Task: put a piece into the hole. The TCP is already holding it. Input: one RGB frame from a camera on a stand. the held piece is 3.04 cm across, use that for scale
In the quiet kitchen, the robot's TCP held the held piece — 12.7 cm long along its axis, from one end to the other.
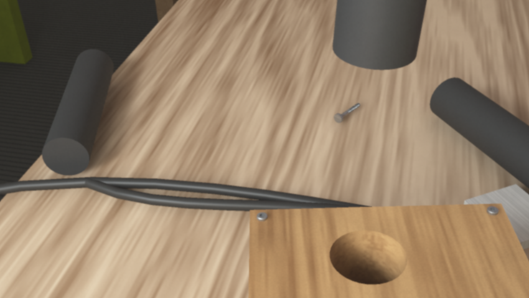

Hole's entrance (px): [367, 256]
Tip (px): [374, 49]
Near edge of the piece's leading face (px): [372, 69]
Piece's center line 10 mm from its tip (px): [377, 24]
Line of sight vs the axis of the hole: 46°
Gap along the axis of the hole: 80 mm
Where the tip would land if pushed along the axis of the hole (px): [361, 216]
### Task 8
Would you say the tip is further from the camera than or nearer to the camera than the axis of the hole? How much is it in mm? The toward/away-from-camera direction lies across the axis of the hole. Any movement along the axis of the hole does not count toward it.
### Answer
24 mm further
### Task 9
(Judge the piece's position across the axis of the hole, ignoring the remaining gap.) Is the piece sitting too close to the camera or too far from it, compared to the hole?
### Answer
Too far
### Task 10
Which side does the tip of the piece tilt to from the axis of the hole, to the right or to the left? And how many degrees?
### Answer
3° left
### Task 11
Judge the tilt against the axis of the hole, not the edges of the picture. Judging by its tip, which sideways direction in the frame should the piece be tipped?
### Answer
Right
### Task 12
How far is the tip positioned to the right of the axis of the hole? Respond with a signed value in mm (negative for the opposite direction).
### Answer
-4
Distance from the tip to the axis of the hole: 24 mm
